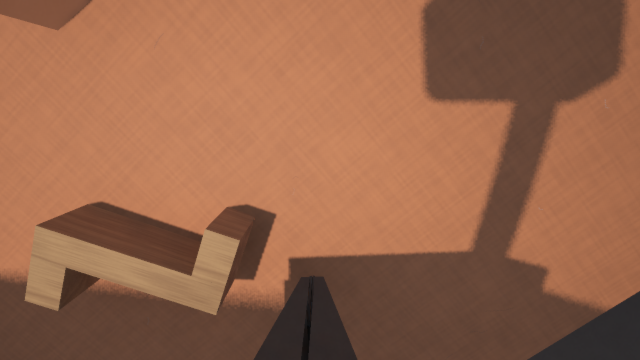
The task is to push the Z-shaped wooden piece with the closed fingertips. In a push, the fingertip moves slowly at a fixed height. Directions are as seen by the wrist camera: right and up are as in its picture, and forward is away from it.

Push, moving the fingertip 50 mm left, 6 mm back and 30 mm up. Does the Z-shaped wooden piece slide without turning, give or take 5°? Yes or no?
No

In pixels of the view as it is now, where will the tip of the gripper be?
(210, 228)

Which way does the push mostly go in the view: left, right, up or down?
left

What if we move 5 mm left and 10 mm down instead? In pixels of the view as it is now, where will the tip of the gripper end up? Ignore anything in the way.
(302, 305)
